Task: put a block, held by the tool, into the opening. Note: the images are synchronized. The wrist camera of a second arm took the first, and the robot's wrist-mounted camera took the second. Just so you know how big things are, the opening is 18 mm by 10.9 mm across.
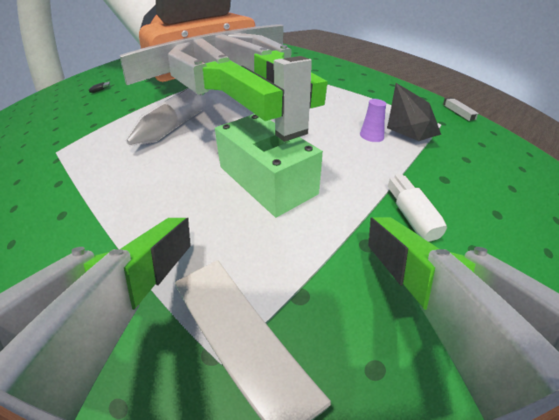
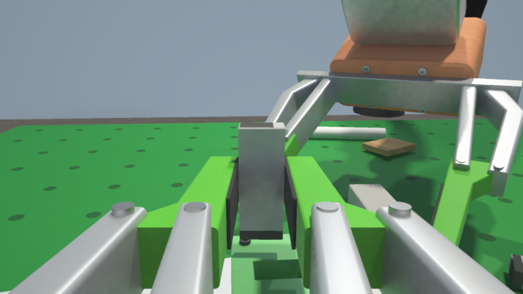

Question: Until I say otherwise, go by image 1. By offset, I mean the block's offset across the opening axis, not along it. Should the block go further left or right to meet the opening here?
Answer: left
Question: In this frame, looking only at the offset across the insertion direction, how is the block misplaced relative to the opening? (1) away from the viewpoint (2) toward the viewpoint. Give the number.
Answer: 2
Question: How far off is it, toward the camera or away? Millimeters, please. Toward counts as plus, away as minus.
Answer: +5.1 mm
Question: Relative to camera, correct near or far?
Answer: Far
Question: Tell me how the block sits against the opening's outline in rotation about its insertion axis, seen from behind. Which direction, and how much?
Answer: Clockwise, 5 degrees
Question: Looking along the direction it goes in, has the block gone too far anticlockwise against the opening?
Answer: No
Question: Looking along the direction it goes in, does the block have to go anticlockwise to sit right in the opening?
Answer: Yes
